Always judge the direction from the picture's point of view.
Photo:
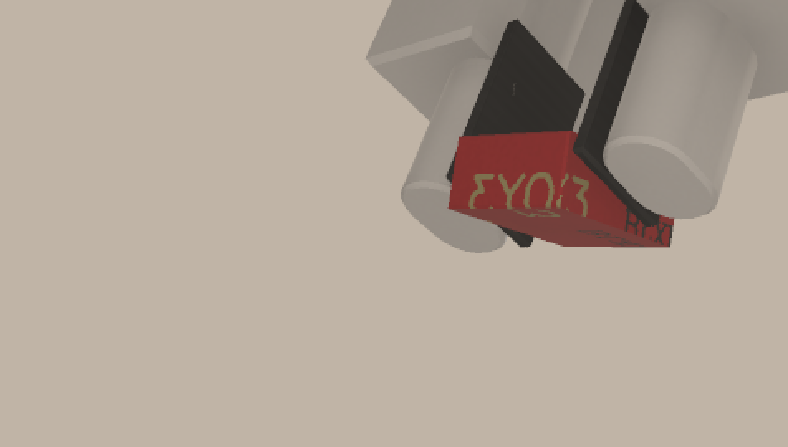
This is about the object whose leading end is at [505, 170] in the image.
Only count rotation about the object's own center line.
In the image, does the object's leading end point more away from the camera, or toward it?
Toward

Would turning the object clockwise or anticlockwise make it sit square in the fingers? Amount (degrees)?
7° anticlockwise
